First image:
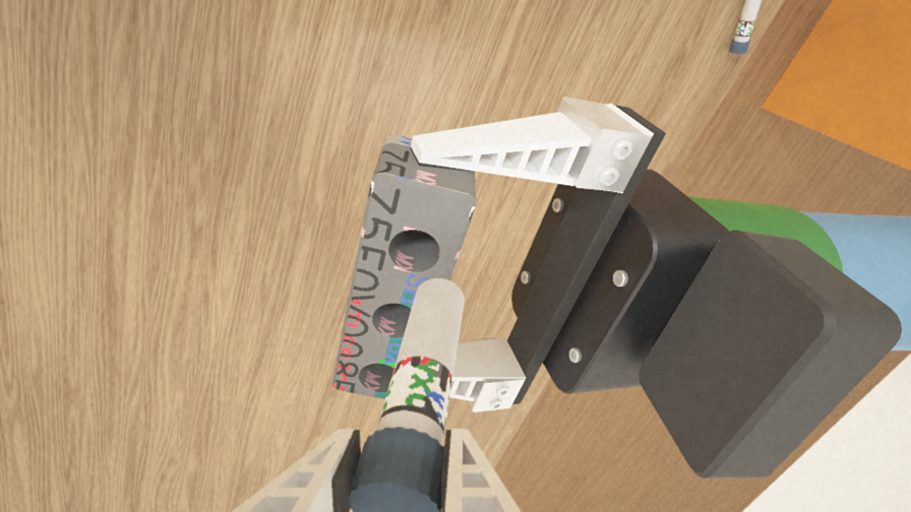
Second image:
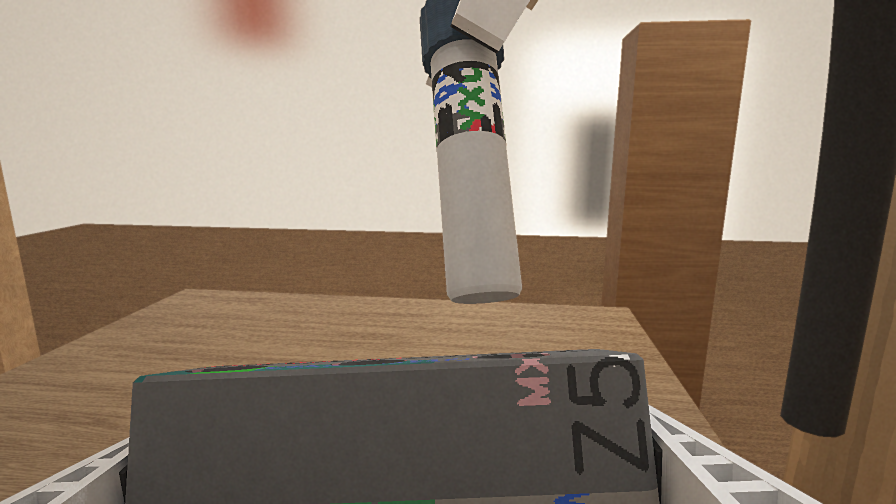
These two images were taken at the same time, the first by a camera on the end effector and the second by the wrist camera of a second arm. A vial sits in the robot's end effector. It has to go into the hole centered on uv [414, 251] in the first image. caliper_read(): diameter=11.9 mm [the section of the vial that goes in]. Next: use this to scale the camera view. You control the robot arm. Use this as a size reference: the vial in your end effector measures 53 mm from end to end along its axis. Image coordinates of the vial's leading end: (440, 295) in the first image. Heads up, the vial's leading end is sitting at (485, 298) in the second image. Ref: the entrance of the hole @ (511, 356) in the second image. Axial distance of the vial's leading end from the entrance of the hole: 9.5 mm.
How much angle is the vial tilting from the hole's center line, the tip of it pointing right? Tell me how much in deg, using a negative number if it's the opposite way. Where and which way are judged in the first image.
6
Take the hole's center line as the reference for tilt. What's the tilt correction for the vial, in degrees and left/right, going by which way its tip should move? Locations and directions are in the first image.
6° left
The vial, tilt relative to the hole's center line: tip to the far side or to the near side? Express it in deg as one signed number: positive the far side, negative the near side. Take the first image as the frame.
-1
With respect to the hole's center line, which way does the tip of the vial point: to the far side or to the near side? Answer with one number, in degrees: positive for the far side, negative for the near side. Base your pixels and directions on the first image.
-1
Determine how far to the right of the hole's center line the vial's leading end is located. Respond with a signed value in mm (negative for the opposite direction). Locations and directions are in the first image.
7.6
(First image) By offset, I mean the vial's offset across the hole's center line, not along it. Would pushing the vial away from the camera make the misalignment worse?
Yes
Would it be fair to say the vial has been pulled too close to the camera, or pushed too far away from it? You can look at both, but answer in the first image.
pushed
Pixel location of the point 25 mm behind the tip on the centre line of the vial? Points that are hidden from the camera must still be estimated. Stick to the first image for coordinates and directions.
(423, 373)
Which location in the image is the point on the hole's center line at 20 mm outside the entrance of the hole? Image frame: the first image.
(406, 302)
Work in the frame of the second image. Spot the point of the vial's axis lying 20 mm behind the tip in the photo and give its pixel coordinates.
(474, 180)
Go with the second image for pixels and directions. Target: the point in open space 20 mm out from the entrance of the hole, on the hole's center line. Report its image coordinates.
(504, 241)
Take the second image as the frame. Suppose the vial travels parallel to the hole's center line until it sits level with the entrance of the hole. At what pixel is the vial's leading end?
(488, 359)
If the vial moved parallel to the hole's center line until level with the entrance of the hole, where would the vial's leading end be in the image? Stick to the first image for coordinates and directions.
(442, 272)
